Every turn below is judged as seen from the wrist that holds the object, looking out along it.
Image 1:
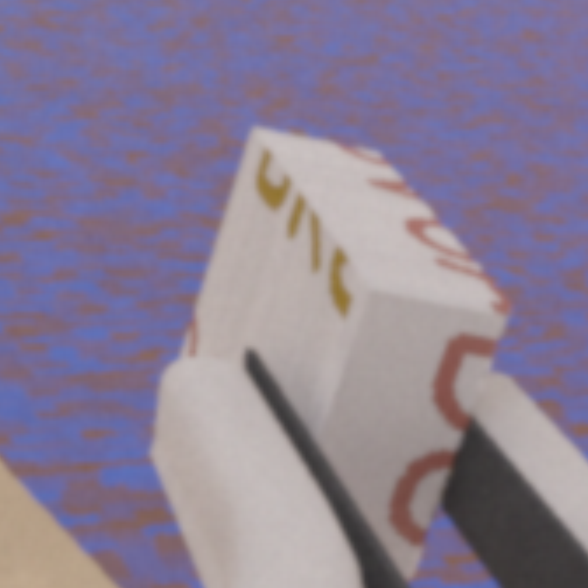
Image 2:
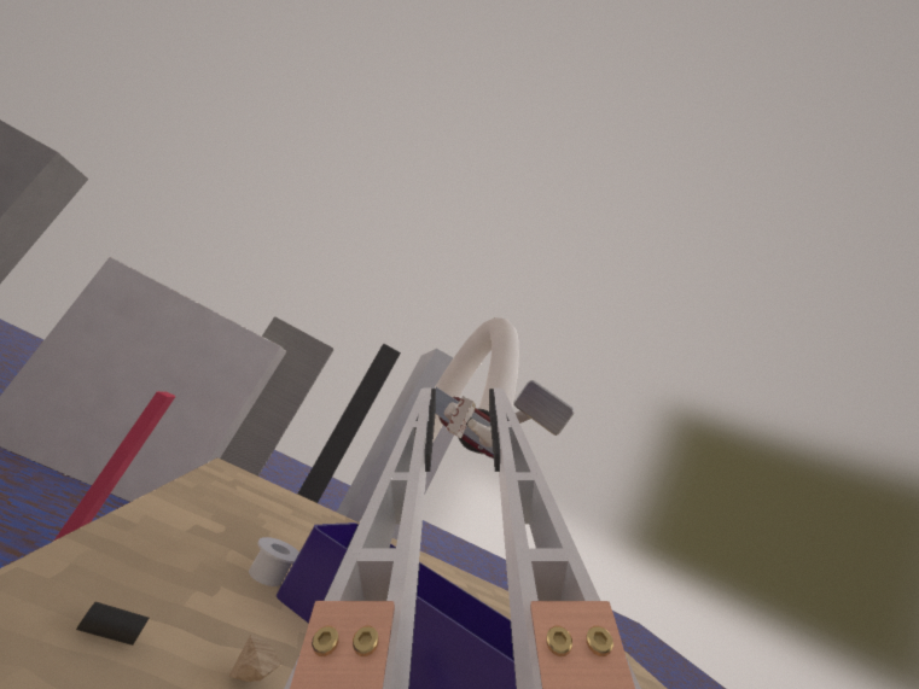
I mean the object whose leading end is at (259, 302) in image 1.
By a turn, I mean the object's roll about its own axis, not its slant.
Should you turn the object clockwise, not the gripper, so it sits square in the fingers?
No
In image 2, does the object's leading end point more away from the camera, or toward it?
Toward
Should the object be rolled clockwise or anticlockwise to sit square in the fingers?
Anticlockwise
